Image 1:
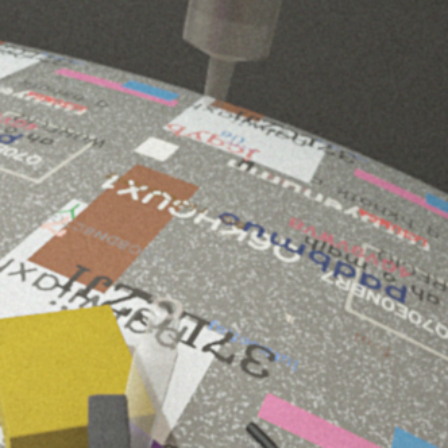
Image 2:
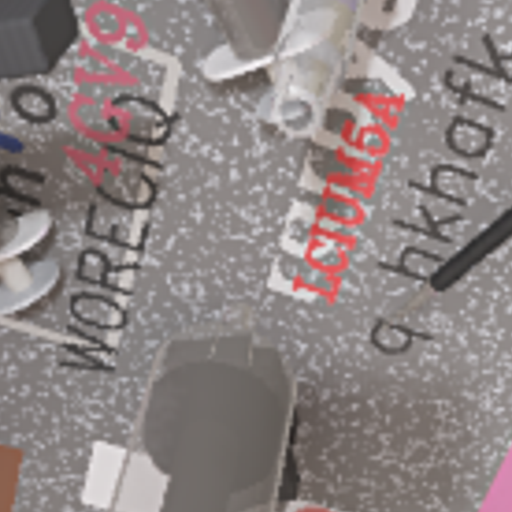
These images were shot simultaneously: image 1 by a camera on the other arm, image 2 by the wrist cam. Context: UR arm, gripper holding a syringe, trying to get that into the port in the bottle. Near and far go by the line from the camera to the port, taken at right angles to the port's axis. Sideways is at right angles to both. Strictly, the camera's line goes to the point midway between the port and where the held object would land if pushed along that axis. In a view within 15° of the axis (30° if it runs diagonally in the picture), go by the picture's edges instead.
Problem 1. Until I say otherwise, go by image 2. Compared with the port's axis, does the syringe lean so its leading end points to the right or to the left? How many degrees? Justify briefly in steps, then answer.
Leading end at [241, 316]
30 mm back along its center line: [208, 450]
If it were straight, that would be at [203, 449]
The difference has a component of 4.6 px to the right
At about 8.08 px/mm, that's 4.6 / 8.08 = 0.6 mm
Its rear end leans asin(0.6 / 30) = 1° that way, so its leading end points to the left
Answer: 1° left
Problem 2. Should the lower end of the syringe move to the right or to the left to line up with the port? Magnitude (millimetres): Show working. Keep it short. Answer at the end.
Leading end at [241, 316], port at [296, 114]
Gap along the axis ≈ 63.4 mm
Pushed straight in, it lands at [298, 111]
Its miss has a component of 1.2 px to the right
Scale that way ≈ 5.89 px/mm
Offset = 1.2 / 5.89 = 0.2 mm
Answer: 0.2 mm left
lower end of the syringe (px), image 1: [212, 105]
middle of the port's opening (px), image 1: [167, 307]
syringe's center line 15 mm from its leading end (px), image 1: [225, 45]
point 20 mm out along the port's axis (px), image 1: [181, 253]
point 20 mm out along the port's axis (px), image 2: [281, 170]
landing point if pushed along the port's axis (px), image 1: [166, 305]
